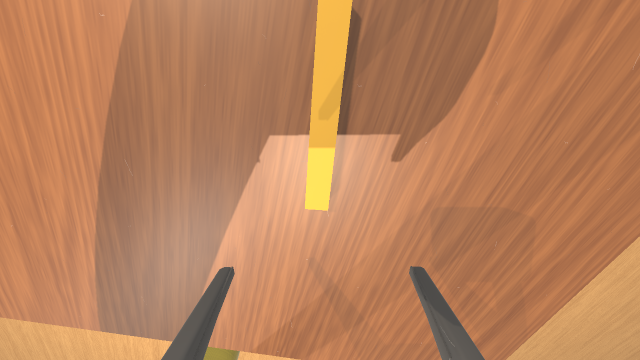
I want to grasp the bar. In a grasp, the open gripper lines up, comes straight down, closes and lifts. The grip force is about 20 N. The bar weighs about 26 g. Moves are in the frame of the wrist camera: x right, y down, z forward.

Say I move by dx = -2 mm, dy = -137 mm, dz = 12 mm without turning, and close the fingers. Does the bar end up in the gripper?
Yes

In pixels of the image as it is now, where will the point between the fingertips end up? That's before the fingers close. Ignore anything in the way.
(318, 10)

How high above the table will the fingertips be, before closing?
5 mm
